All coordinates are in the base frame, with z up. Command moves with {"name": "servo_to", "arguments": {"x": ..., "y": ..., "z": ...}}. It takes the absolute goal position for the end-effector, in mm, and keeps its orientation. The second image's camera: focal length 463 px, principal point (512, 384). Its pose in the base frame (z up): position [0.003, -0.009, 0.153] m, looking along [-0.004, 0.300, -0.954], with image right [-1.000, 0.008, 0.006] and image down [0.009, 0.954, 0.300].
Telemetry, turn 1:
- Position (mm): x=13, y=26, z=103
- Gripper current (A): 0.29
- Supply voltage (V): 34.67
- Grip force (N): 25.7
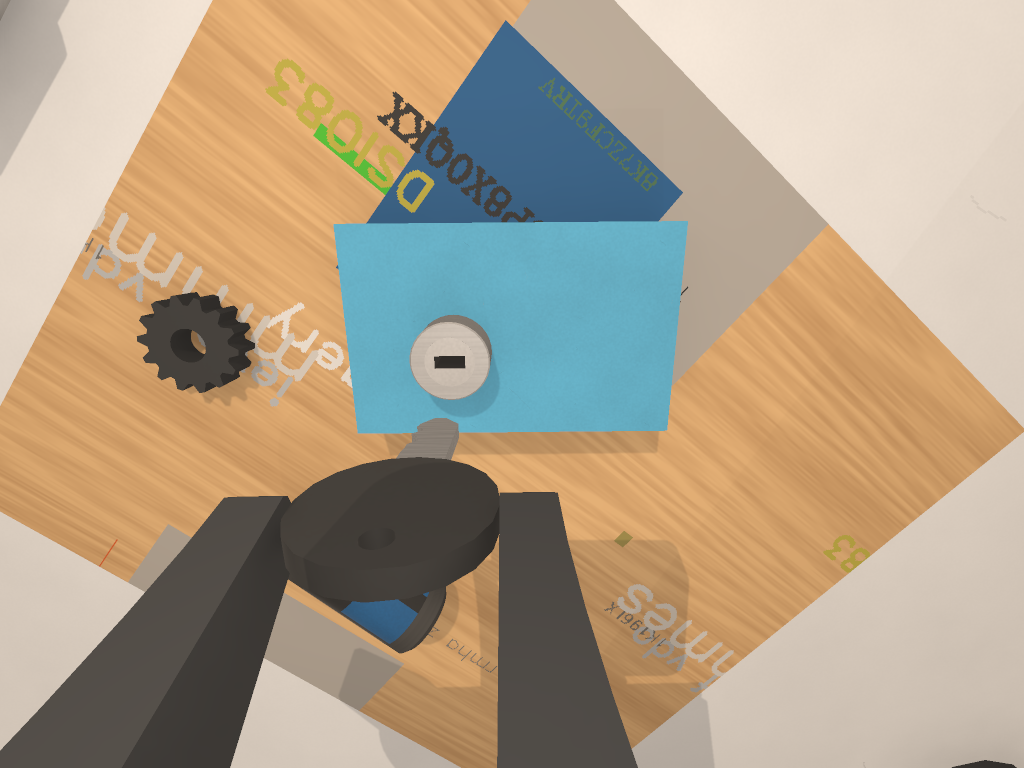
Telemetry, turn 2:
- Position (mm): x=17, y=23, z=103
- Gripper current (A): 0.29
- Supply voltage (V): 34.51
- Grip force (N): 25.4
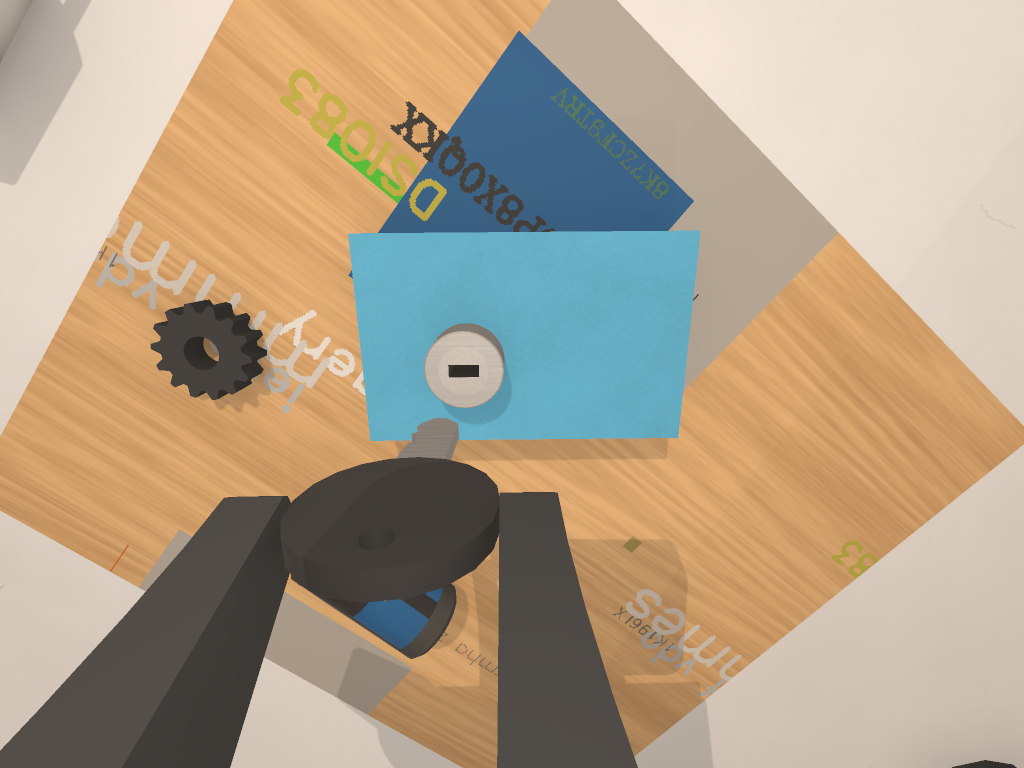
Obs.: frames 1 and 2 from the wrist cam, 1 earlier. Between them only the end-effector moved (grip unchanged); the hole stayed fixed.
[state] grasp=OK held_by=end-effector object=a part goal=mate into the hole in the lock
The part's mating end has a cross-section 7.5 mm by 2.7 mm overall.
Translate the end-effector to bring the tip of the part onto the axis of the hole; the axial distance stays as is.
{"name": "servo_to", "arguments": {"x": 16, "y": 24, "z": 103}}

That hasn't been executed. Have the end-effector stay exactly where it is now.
{"name": "servo_to", "arguments": {"x": 17, "y": 23, "z": 103}}
